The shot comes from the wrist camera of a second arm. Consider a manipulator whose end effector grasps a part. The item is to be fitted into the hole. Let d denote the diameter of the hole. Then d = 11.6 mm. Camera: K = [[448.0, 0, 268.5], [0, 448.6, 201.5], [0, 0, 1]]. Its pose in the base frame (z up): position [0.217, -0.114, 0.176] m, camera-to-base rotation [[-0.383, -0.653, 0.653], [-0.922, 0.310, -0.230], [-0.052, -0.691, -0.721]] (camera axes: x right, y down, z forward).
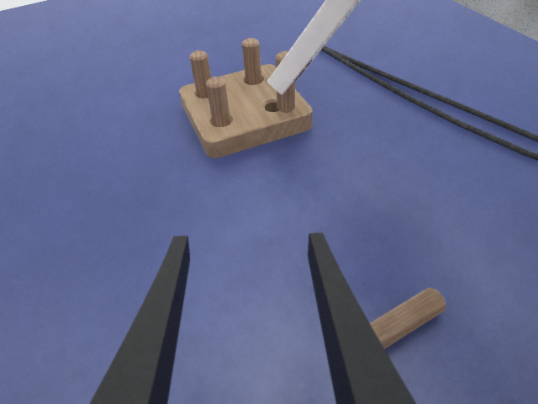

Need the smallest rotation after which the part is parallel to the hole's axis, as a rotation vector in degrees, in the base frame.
[-1, 1, 0]
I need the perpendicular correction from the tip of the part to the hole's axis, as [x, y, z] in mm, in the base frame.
[7.0, 5.5, 0.0]
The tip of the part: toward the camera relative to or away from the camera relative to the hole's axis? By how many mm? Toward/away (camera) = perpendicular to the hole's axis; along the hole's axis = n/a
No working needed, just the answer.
toward, 4.4 mm
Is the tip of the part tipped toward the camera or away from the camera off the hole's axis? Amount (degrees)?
0°
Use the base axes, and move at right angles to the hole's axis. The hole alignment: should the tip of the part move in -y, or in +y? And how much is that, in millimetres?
+y, 5.5 mm
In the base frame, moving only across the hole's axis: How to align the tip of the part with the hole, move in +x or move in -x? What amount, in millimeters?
+x, 7.0 mm
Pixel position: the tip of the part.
(285, 108)
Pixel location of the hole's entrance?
(273, 105)
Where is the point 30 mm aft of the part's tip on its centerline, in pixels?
(285, 64)
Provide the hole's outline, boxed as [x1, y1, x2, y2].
[264, 100, 282, 110]
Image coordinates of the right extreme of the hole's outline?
(282, 105)
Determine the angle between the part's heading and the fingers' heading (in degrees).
33°
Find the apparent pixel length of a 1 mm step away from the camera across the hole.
0.9
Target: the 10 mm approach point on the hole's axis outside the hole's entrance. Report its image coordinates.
(272, 91)
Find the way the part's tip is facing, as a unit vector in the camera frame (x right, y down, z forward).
[0.04, 0.69, 0.73]
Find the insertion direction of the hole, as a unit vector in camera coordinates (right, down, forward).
[0.05, 0.69, 0.72]
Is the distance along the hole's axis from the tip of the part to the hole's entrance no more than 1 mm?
yes
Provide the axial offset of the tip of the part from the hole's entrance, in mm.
0.5 mm
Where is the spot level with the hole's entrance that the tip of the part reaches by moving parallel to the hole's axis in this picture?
(286, 108)
